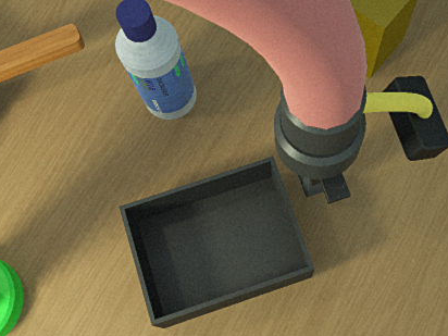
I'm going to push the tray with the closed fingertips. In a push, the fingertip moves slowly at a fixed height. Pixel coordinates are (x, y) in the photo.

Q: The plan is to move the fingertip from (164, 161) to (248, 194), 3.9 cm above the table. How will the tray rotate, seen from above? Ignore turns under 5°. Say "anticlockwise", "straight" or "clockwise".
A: clockwise
